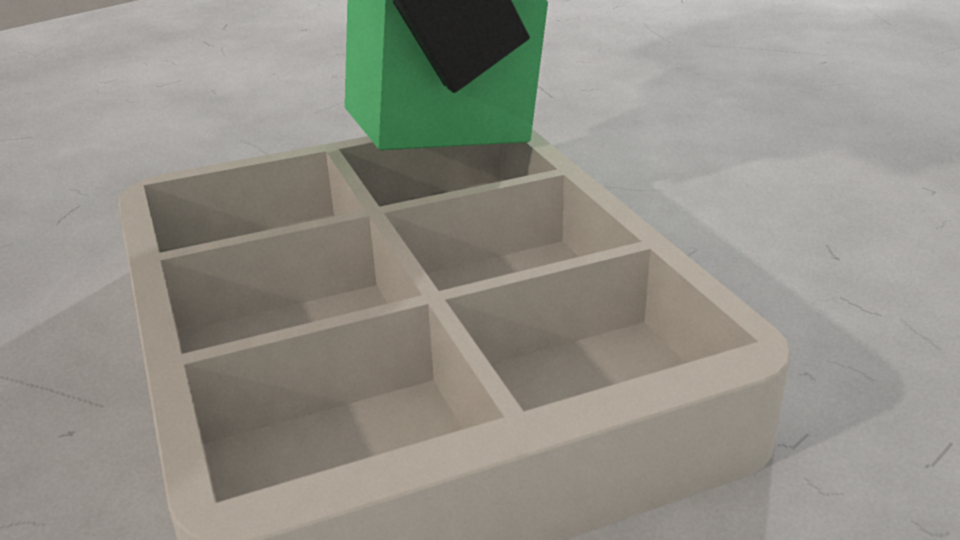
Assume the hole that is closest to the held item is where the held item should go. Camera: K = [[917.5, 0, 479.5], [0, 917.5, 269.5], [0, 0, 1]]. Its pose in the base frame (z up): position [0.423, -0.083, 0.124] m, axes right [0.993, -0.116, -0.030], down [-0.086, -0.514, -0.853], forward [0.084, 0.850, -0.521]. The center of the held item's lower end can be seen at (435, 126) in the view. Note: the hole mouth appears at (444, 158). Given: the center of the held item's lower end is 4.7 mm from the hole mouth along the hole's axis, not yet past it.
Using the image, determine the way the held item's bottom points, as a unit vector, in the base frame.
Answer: [-0.13, -0.05, -0.99]
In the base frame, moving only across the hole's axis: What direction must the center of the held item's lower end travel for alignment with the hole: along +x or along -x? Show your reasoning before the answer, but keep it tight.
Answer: Move right ≈ 1.9 mm, along [1.00, -0.06, 0.00]
Move to the far side ≈ -11.4 mm, along [0.06, 1.00, 0.00]
x: 1.9 × 1.0 + -11.4 × 0.06 = 1.2 mm
Answer: +x
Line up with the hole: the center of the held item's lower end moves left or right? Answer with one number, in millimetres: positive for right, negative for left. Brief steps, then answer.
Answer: Bottom at (435, 126), hole at (444, 158)
Gap along the axis ≈ 4.7 mm
Pushed straight in, it lands at (436, 142)
Its miss has a component of 7.2 px left
Scale that way ≈ 3.7 px/mm
Offset = 7.2 / 3.7 = 1.9 mm
Answer: +1.9
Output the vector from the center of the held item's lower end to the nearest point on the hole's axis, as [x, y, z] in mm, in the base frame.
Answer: [1.3, -11.5, 0.0]
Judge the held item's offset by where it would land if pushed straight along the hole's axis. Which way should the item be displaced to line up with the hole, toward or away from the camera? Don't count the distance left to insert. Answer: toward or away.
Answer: toward
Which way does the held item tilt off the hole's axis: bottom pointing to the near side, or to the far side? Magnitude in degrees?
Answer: 3 deg to the near side
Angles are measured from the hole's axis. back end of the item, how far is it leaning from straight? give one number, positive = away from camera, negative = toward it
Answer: +3°
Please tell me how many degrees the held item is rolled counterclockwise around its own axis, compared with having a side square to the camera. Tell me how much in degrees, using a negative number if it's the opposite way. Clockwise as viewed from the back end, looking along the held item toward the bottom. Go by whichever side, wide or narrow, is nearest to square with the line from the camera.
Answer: +22
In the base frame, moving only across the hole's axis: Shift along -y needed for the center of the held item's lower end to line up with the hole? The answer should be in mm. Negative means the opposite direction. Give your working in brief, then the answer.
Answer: Move right ≈ 1.9 mm, along [1.00, -0.06, 0.00]
Move to the far side ≈ -11.4 mm, along [0.06, 1.00, 0.00]
y: 1.9 × -0.06 + -11.4 × 1.0 = -11.5 mm
Answer: +11.5
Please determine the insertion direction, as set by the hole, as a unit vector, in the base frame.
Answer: [0.00, 0.00, -1.00]
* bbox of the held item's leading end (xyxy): [347, 105, 527, 150]
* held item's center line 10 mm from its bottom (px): (438, 90)
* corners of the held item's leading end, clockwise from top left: (347, 110), (482, 105), (527, 142), (380, 150)
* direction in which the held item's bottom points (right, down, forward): [-0.09, 0.88, 0.46]
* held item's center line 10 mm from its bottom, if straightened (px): (433, 91)
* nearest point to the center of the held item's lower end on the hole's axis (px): (443, 142)
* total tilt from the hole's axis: 8 deg
